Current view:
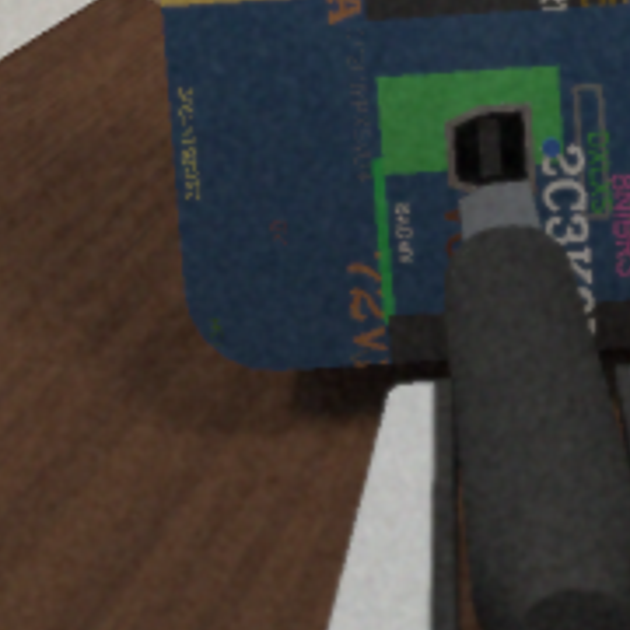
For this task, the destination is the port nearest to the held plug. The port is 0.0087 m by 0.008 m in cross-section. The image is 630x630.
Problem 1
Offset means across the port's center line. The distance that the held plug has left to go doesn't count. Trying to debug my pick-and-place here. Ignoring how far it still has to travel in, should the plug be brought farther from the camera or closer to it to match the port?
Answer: Closer
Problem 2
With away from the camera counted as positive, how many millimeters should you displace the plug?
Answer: -2.3 mm
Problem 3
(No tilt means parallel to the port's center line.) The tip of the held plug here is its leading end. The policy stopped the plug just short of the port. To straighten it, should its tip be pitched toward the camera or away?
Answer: Its tip should be pitched toward the camera.
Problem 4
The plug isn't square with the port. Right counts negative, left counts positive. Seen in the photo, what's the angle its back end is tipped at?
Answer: -2°
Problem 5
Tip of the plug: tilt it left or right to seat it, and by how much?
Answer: Right by 2°
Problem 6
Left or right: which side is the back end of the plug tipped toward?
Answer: Right
